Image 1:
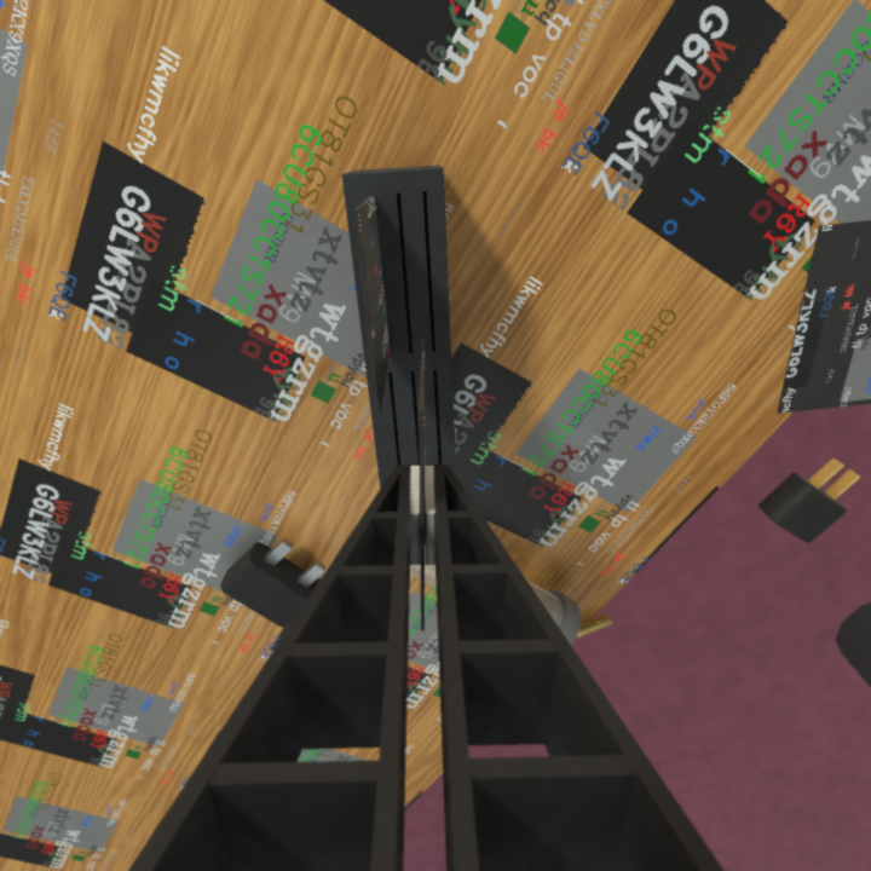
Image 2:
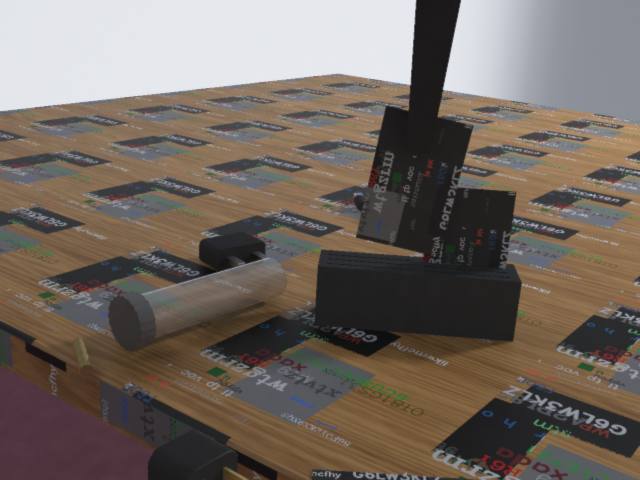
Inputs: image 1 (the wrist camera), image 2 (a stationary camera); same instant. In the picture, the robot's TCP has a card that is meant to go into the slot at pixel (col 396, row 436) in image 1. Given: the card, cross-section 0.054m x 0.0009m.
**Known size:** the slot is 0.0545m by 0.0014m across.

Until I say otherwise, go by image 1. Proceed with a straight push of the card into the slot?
No. Tilt the card's tail end 8.1° farther from the camera, pivoting on its tip. Twist it 3.5° counterclockwise, as seen from its tail end. Shift the card 10.0 mm left and 17.6 mm farther from the camera. Then slide it straight in.
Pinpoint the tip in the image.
(423, 410)
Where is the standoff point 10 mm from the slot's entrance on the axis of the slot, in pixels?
(395, 448)
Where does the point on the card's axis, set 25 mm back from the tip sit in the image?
(423, 433)
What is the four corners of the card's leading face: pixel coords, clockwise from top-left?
(421, 340), (424, 340), (425, 474), (422, 474)
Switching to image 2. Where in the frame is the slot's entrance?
(370, 257)
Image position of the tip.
(397, 247)
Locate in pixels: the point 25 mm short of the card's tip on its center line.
(406, 210)
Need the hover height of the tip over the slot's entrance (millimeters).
12.7
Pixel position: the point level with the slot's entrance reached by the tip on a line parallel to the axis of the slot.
(395, 265)
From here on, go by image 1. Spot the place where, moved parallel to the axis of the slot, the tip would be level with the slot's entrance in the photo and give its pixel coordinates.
(423, 396)
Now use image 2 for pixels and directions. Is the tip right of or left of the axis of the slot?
Right
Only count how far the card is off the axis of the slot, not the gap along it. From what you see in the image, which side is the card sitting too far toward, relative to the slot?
The right
